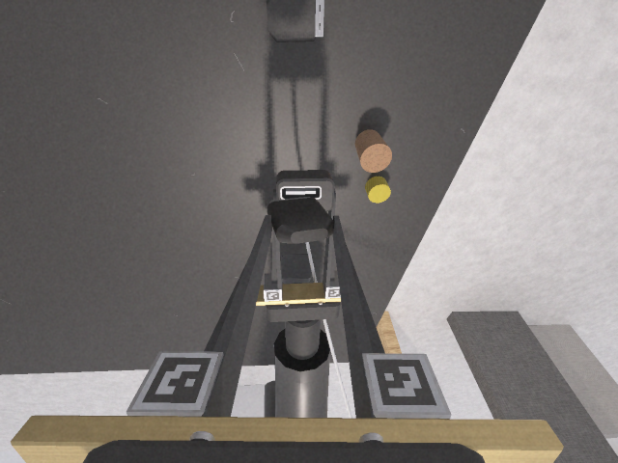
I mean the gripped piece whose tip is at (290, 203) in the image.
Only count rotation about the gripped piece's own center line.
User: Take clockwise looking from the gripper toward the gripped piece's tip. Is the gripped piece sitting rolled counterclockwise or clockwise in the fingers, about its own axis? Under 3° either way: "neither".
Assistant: neither
